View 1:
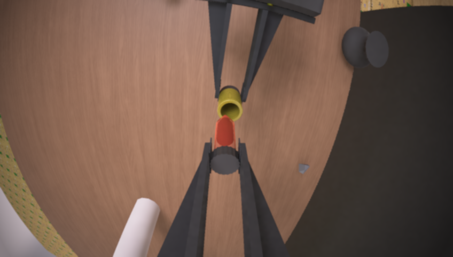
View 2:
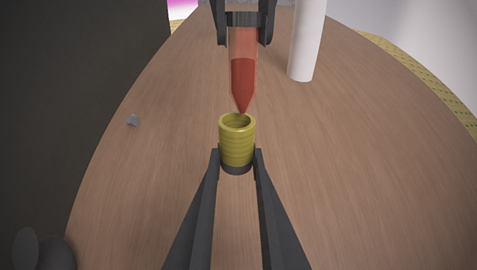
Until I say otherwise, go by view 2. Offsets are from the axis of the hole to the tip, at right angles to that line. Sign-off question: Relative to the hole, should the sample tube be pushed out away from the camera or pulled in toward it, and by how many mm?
In toward the camera, 5 mm

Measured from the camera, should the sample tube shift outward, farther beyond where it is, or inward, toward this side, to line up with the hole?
Inward

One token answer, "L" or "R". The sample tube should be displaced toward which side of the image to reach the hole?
L
